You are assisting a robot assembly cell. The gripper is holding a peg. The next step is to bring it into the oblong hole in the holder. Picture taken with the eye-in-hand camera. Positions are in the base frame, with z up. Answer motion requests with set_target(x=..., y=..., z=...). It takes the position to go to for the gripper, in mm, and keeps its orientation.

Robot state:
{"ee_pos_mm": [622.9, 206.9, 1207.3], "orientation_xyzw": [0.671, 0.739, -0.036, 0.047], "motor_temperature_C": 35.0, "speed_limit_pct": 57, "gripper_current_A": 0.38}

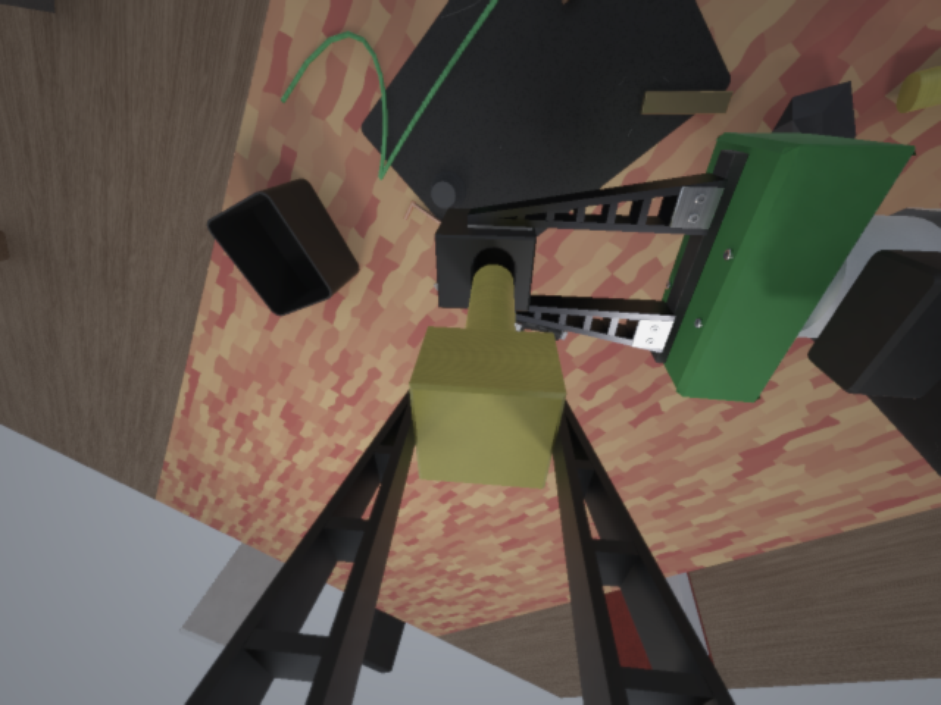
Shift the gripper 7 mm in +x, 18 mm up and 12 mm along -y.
set_target(x=629.9, y=194.9, z=1225.3)
